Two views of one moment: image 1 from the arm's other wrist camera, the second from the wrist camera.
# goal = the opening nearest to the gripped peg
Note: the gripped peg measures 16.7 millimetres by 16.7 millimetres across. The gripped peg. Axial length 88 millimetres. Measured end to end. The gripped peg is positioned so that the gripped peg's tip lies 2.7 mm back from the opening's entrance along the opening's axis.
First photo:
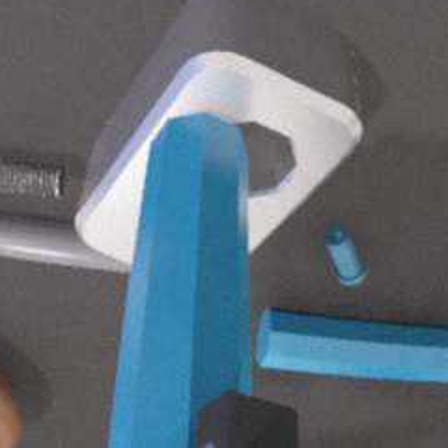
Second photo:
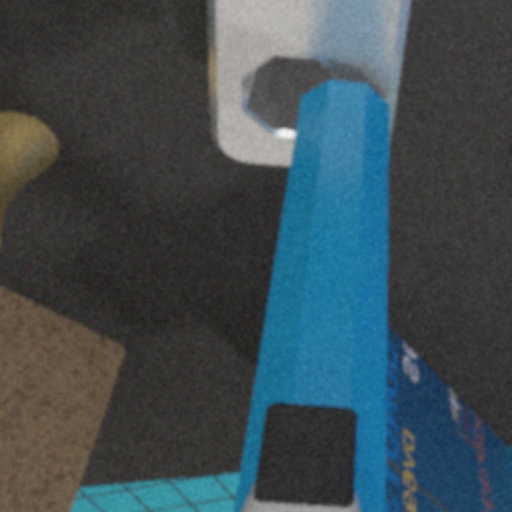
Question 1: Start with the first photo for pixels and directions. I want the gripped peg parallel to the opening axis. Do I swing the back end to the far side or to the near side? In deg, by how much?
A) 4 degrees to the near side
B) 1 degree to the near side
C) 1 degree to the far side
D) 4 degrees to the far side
D
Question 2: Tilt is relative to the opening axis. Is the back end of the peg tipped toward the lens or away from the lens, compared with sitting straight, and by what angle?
Toward the lens, 4°
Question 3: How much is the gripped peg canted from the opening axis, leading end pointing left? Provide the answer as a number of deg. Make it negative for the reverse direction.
+2
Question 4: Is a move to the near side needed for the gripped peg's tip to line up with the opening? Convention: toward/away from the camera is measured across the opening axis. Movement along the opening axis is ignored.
No
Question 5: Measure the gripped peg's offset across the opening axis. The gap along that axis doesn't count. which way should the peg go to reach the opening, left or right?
right
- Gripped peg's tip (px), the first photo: (198, 149)
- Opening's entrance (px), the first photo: (245, 162)
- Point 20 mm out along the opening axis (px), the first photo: (242, 243)
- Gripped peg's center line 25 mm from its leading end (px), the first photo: (192, 251)
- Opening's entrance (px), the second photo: (293, 98)
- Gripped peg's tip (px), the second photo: (343, 113)
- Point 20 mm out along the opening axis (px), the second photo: (278, 176)
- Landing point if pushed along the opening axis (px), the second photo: (344, 104)
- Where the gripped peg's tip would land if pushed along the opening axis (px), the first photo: (199, 139)
